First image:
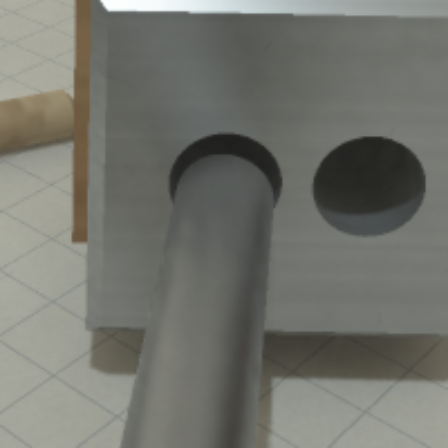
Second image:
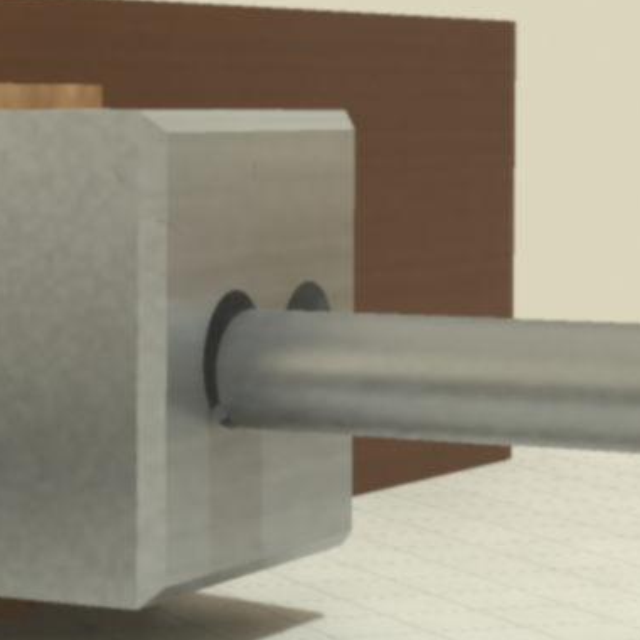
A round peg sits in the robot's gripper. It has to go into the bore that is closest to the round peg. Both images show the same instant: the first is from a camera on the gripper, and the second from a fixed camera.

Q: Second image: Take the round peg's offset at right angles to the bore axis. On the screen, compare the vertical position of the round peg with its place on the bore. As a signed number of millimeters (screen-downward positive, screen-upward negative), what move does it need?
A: -0.8 mm
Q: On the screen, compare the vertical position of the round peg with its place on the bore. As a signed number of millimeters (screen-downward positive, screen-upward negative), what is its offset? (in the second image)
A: +0.8 mm
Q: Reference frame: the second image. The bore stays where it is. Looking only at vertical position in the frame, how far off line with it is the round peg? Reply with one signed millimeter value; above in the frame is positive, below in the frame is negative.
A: -0.8 mm
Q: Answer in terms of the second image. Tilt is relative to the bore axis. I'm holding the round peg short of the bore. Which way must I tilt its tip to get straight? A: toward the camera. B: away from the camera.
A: A
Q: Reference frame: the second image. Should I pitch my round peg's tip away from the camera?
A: No.
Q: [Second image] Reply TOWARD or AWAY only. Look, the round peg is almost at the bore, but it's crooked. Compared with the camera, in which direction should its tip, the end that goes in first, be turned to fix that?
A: TOWARD
